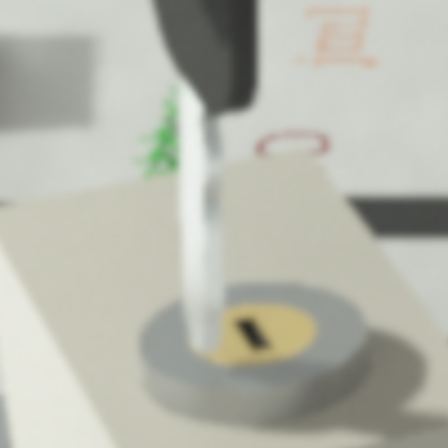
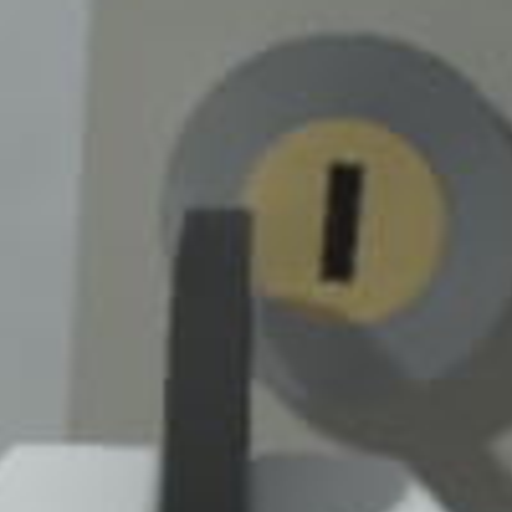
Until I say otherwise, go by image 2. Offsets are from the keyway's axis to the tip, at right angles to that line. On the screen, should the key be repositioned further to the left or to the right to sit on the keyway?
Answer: It should be repositioned further to the right.
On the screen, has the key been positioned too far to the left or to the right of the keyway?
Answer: It has been positioned too far to the left.
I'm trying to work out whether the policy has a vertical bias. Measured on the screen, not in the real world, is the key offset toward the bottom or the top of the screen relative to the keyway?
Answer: Bottom
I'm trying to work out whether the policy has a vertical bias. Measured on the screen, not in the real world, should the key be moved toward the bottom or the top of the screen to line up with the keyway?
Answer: Top
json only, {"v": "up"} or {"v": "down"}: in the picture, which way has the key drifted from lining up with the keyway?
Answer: {"v": "down"}
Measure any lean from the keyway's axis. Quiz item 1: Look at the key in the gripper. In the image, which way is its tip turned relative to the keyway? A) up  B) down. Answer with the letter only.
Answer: A
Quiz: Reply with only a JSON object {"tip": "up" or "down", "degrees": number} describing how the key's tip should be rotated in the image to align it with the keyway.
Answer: {"tip": "down", "degrees": 5}
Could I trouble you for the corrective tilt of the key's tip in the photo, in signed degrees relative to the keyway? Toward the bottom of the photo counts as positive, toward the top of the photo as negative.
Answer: +5°
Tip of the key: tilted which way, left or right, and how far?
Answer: 4° to the left
